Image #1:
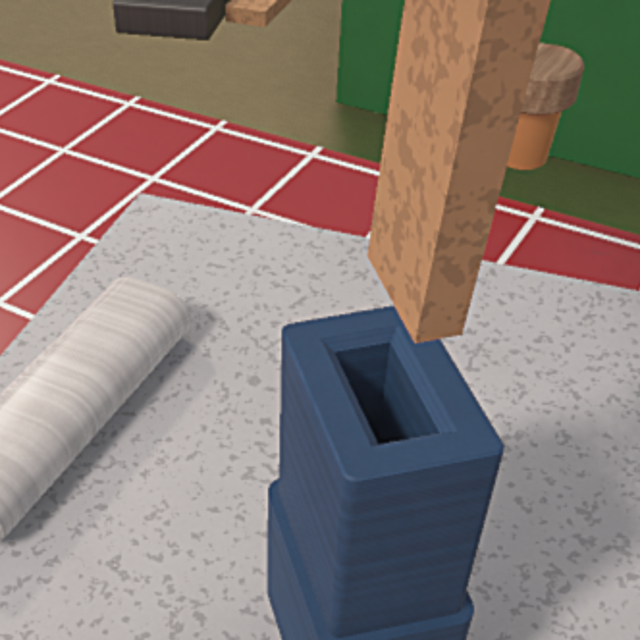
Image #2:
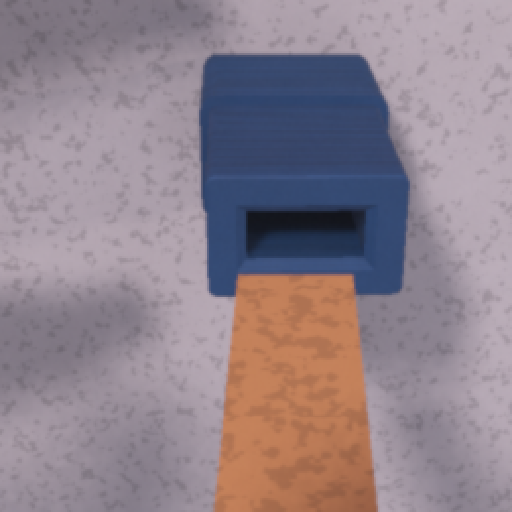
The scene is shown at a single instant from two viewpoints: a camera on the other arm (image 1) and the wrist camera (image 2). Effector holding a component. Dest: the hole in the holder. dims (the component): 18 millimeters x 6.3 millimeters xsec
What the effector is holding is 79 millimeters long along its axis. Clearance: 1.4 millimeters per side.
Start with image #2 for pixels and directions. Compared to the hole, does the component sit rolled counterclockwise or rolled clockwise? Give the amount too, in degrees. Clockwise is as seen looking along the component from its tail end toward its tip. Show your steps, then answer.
Across its tip, its midline runs from [238, 292] to [352, 292]
Matched to the hole, that would run from [238, 291] to [352, 293]
So it's rolled about 1° counterclockwise
Answer: counterclockwise, 1°

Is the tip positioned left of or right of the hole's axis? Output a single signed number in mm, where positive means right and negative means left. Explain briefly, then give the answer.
Tip at [295, 292], hole at [306, 238]
Gap along the axis ≈ 17.9 mm
Pushed straight in, it lands at [289, 243]
Its miss has a component of 17.6 px left
Scale that way ≈ 5.78 px/mm
Offset = 17.6 / 5.78 = 3.0 mm
Answer: -3.0

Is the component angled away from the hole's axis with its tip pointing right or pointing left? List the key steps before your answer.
Tip at [295, 292]
30 mm back along its center line: [295, 405]
If it were straight, that would be at [309, 400]
The difference has a component of 13.9 px left
At about 7.63 px/mm, that's 13.9 / 7.63 = 1.8 mm
Its tail end leans asin(1.8 / 30) = 3° that way, so its tip points right
Answer: right

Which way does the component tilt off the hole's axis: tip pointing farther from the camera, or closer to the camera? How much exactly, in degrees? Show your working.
Tip at [295, 292]
30 mm back along its center line: [295, 405]
If it were straight, that would be at [309, 400]
The difference has a component of 2.6 px farther from the camera
At about 6.34 px/mm, that's 2.6 / 6.34 = 0.4 mm
Its tail end leans asin(0.4 / 30) = 1° that way, so its tip points closer to the camera
Answer: closer, 1°
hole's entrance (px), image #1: [385, 382]
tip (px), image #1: [412, 294]
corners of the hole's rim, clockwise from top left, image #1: [334, 343], [391, 333], [441, 424], [379, 436]
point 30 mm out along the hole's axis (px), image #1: [408, 202]
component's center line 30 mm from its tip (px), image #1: [456, 76]
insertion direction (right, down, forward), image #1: [0.05, 0.68, 0.73]
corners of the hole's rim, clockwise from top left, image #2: [246, 215], [367, 213], [365, 261], [246, 262]
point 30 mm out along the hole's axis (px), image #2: [320, 325]
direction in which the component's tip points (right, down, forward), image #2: [0.00, -0.46, 0.89]
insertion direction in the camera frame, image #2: [-0.06, -0.44, 0.89]
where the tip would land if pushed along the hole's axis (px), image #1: [398, 394]
